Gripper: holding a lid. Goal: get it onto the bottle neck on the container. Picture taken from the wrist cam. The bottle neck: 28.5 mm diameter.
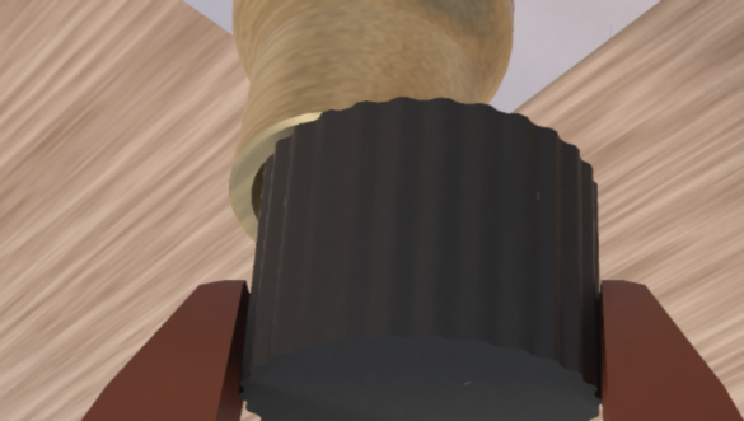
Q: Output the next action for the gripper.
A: Swing the lid's back end 14° to the near side, pivoting on its leading end. Shift the lid 0.86 cm left and 0.85 cm to the far side. Then slide it straight on.
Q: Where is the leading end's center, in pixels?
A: (432, 192)
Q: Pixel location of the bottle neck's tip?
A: (353, 207)
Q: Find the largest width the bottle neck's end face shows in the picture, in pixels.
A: 239
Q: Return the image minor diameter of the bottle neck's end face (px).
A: 163
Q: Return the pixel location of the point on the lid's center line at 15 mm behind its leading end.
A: (426, 318)
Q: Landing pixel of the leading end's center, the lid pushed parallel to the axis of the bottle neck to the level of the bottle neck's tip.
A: (433, 162)
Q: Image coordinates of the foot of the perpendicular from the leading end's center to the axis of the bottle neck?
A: (349, 237)
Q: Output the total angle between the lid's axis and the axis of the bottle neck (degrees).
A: 15
